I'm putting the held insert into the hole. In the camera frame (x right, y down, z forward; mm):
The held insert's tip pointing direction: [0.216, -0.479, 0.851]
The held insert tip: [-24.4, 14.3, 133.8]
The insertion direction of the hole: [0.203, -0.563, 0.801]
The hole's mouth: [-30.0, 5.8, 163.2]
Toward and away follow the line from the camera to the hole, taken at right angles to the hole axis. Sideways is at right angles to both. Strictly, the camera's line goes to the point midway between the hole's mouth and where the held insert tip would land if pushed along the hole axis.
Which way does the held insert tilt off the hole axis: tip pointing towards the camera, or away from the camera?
away
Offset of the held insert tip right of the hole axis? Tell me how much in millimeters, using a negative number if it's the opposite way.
+5
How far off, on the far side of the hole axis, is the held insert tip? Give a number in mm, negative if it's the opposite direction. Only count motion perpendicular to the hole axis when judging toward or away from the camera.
-14
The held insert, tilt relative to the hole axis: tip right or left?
right
